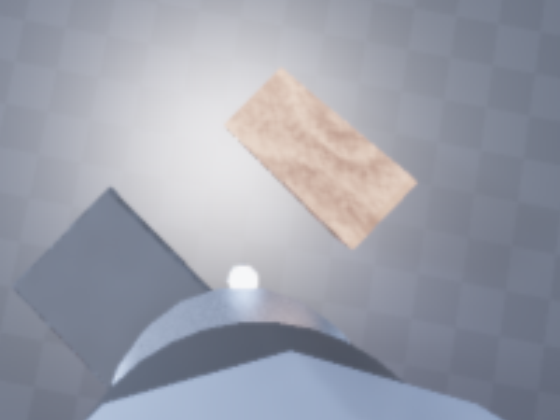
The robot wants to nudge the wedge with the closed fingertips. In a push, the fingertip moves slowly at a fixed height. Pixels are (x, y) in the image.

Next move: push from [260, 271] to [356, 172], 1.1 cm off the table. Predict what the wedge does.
It slides, and turns counterclockwise by about 35° (seen from above).
